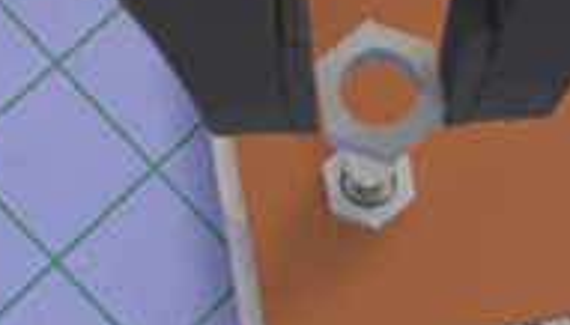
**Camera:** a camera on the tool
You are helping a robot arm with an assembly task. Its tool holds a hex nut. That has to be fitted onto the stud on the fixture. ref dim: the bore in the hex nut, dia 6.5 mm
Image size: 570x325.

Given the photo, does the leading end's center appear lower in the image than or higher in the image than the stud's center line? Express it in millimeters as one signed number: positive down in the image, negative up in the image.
+3.5
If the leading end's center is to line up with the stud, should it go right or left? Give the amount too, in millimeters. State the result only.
0.2 mm left
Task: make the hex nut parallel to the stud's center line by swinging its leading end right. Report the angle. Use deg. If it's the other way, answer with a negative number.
0
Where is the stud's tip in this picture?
(370, 157)
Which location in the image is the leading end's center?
(378, 102)
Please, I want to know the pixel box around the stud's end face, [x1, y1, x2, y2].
[342, 131, 397, 184]
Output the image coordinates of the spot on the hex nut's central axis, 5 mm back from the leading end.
(379, 87)
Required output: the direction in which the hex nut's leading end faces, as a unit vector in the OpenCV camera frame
[0.04, 0.16, 0.99]
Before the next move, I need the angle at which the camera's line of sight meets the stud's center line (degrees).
12
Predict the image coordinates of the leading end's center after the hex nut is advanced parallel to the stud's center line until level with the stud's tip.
(372, 190)
